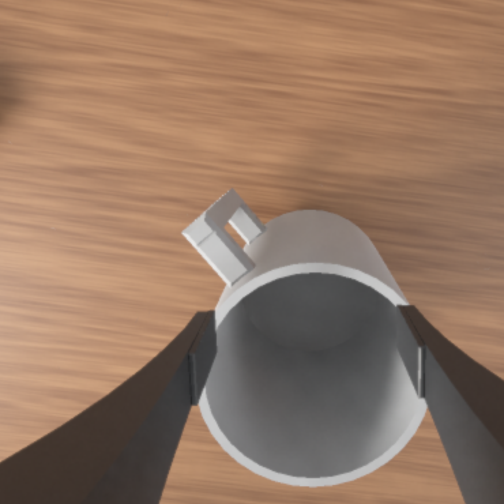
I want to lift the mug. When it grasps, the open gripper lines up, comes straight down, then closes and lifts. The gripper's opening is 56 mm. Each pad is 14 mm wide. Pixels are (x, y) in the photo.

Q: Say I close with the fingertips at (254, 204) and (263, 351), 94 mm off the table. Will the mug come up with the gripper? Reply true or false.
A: true
